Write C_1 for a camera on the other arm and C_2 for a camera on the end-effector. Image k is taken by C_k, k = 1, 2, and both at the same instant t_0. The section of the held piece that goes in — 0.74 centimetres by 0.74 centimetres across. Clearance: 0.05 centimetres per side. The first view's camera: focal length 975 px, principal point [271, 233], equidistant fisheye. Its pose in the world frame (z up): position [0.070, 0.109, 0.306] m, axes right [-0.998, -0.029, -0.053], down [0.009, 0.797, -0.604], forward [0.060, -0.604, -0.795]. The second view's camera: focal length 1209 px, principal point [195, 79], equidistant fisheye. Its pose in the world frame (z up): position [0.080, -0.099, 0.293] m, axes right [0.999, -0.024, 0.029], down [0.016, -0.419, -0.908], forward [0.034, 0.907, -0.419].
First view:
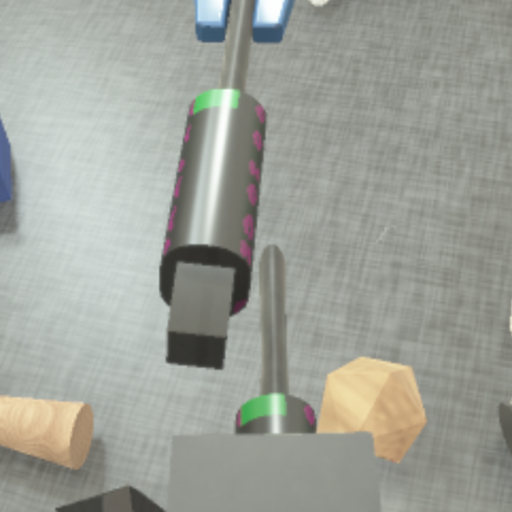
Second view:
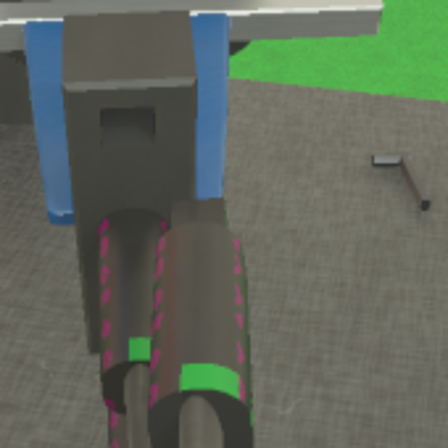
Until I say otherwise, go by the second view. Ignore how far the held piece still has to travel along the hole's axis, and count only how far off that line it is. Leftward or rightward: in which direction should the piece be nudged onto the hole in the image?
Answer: Leftward
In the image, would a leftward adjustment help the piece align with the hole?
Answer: Yes
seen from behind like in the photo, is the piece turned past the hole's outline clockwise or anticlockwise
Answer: anticlockwise
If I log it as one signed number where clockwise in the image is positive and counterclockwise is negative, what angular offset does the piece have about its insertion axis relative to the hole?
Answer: -7°
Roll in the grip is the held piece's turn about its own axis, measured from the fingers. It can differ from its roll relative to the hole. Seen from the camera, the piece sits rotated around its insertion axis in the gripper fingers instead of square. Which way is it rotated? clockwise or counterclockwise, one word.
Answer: counterclockwise
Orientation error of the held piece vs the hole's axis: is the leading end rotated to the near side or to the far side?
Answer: Far side
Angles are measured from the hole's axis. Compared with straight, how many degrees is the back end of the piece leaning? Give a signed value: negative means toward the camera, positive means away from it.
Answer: -11°
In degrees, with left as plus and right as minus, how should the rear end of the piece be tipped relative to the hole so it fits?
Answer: -4°
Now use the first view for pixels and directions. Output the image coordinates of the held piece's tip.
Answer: [195, 350]
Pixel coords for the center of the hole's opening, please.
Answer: [278, 482]
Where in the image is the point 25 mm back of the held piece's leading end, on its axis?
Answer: [215, 206]
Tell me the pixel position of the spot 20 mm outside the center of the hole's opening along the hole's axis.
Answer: [275, 356]
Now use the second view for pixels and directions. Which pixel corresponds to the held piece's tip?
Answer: [201, 218]
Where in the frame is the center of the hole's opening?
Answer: [128, 127]
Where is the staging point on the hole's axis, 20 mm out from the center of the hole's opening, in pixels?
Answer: [132, 222]
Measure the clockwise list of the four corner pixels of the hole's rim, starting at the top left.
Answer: [99, 108], [154, 106], [155, 146], [102, 148]
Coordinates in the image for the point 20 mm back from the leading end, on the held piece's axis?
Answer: [201, 311]
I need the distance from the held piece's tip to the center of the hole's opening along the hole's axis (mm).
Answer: 20.5
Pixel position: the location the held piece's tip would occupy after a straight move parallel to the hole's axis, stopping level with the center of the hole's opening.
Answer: [191, 121]
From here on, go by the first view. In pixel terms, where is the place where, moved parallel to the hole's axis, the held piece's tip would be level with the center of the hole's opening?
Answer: [187, 479]
